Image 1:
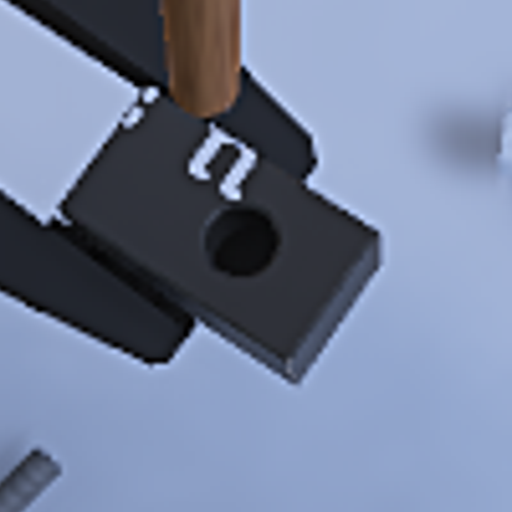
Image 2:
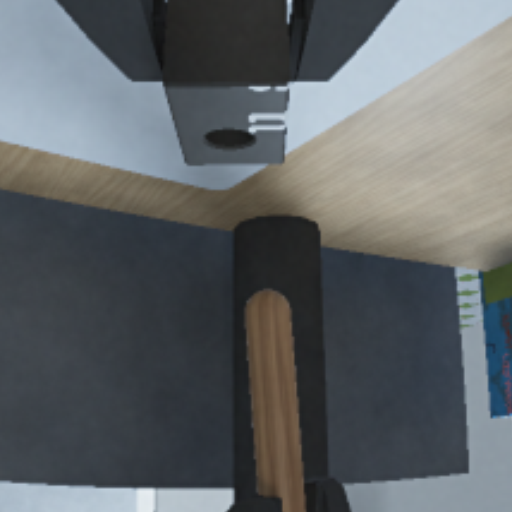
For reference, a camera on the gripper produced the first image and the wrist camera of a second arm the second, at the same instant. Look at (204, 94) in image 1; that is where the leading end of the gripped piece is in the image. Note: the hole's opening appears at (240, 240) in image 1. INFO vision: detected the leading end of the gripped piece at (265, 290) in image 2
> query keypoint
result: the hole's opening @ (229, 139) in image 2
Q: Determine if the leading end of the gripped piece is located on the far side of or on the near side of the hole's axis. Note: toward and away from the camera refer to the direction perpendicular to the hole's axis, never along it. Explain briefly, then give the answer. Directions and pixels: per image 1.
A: Image 1: leading end at (204, 94), hole at (240, 240)
Image 2: leading end at (265, 290), hole at (229, 139)
Let g be the gap along the axis, d the offset away from image 1's camera, and s the offset to the right in image 1
s ≈ 1.5 mm
In image 1 it looks 14.6 mm out along the axis: 0.27 g + 0.96 d - 0.02 s = 14.6
In image 2 it looks 22.2 mm out along the axis: 0.92 g - 0.32 d + 0.21 s = 22.2
Solving: g = 26.5 mm, d = 7.8 mm
Final answer: Far side
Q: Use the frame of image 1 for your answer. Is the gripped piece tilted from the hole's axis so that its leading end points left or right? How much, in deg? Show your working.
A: Leading end at (204, 94)
20 mm back along its center line: (201, 10)
If it were straight, that would be at (177, 14)
The difference has a component of 23.4 px right
At about 11.61 px/mm, that's 23.4 / 11.61 = 2.0 mm
Its tail end leans asin(2.0 / 20) = 6° that way, so its leading end points left
Final answer: Left, 6°
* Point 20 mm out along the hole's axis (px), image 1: (221, 189)
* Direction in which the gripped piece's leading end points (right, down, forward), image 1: [-0.02, 0.35, 0.93]
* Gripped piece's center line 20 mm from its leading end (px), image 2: (276, 425)
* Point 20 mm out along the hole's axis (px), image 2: (228, 257)
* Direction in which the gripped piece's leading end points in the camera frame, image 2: [-0.07, -0.96, 0.28]
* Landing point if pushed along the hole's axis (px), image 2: (264, 126)
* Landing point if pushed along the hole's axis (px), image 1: (231, 174)
